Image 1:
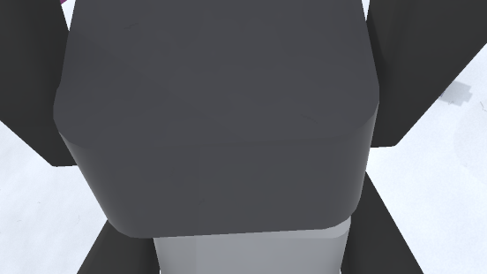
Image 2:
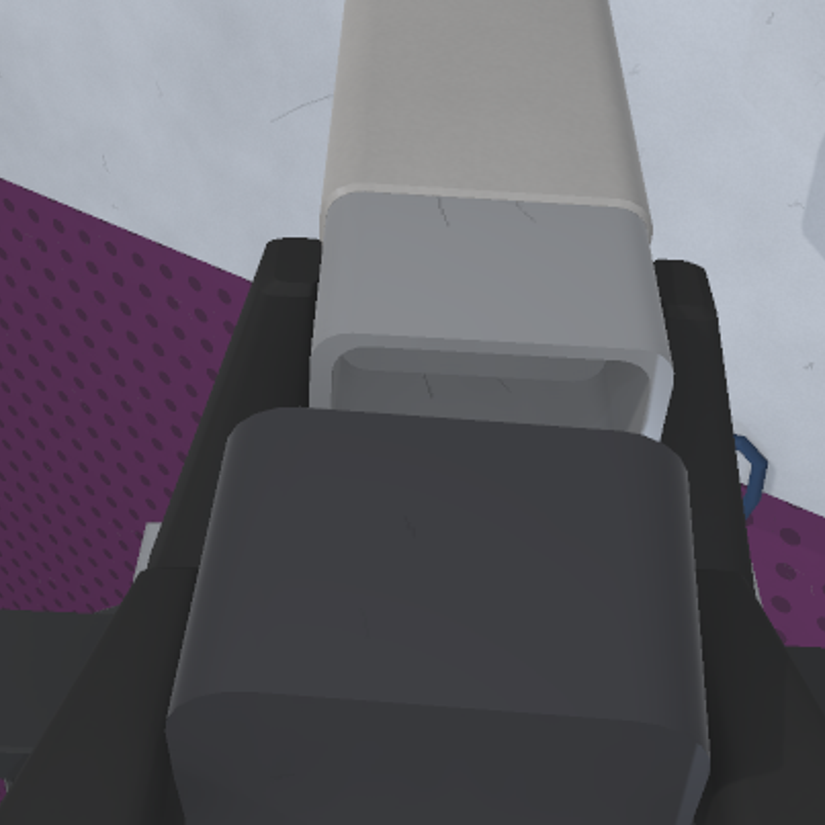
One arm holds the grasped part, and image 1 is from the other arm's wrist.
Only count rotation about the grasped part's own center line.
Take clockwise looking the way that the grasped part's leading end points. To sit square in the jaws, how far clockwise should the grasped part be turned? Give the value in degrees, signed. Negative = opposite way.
-2.2
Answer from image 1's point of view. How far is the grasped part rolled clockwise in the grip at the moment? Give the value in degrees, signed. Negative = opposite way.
2.2
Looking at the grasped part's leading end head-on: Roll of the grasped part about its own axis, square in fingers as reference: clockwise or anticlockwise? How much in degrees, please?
Anticlockwise, 2.2 degrees
